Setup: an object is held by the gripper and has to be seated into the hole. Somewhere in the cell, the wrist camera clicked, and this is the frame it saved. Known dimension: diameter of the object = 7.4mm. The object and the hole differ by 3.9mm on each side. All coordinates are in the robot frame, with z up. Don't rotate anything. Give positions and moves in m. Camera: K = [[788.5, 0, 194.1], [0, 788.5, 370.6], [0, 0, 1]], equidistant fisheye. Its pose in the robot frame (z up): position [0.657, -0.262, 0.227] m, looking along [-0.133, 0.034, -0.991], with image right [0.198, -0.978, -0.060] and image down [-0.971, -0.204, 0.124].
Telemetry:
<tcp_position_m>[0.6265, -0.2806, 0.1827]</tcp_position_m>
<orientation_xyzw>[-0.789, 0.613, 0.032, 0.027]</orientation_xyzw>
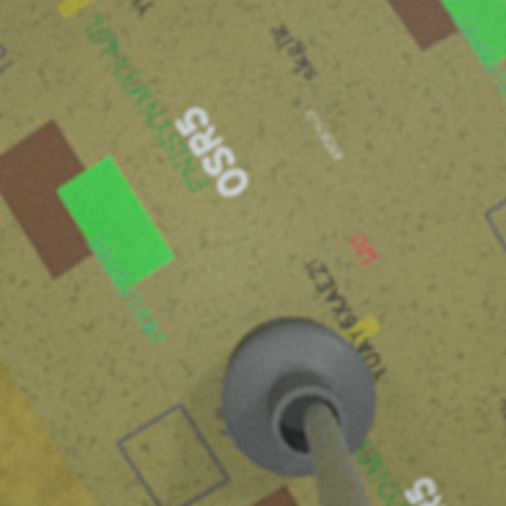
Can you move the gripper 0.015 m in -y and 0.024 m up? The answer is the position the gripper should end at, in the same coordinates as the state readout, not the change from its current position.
[0.6265, -0.2956, 0.2067]

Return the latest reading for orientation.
[-0.789, 0.613, 0.032, 0.027]
